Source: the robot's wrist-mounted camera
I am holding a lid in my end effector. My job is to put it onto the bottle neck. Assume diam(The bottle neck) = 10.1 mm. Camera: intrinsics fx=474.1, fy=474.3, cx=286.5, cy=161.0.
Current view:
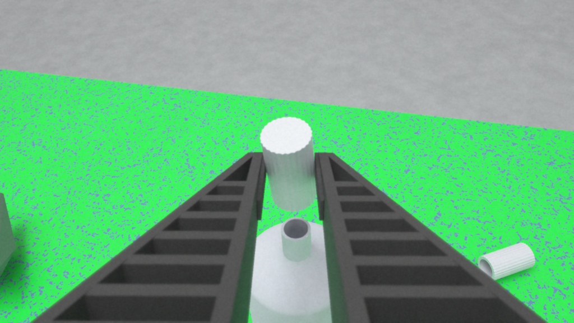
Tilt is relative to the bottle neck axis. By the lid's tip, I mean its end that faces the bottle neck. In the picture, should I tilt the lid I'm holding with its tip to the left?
Yes

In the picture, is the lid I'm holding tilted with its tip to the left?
No

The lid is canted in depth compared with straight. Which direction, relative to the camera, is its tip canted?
Away from the camera

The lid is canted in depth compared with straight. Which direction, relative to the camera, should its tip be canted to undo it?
Toward the camera

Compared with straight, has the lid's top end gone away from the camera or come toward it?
Toward
